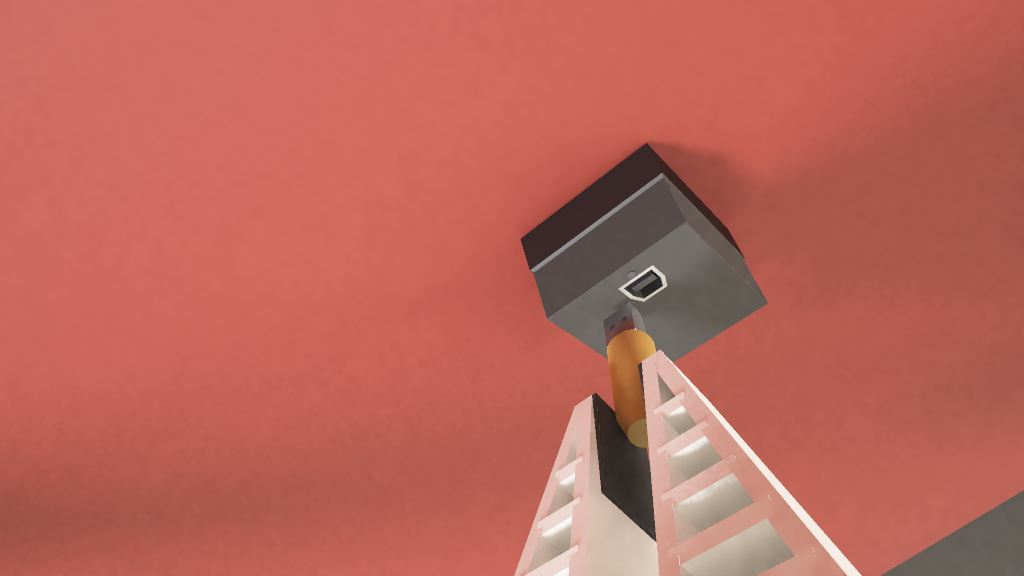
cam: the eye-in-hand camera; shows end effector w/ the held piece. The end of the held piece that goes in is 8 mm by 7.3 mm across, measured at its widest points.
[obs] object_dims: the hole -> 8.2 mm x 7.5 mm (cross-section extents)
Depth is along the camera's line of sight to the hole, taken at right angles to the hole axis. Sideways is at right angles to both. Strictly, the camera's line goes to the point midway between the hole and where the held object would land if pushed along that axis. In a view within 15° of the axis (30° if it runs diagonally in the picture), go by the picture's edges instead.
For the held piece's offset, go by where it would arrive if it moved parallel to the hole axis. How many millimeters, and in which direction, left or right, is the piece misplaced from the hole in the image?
8 mm, left
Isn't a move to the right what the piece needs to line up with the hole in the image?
Yes
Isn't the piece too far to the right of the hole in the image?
No
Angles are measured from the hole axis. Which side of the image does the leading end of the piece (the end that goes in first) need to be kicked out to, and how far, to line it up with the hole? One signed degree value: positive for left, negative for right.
5°
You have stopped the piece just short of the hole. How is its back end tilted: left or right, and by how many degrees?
Left, 5°
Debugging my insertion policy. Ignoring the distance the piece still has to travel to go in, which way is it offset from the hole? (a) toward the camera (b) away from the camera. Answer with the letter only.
b
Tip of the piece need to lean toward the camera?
Yes
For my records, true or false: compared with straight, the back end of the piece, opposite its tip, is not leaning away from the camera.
True
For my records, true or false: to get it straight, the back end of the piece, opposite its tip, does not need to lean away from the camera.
False
